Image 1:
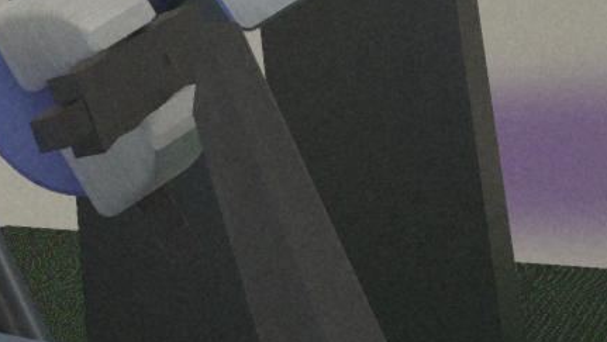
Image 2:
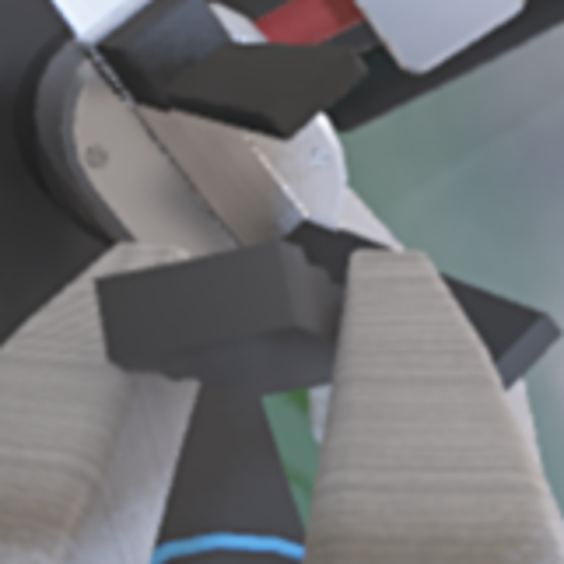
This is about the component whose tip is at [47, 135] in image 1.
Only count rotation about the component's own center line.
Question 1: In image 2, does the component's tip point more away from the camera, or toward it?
away
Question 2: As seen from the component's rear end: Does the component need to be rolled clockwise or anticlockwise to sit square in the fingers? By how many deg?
13 degrees clockwise
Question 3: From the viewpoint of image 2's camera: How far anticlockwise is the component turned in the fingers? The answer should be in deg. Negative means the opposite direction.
13
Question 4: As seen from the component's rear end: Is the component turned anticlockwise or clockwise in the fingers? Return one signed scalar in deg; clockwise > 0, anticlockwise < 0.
-13
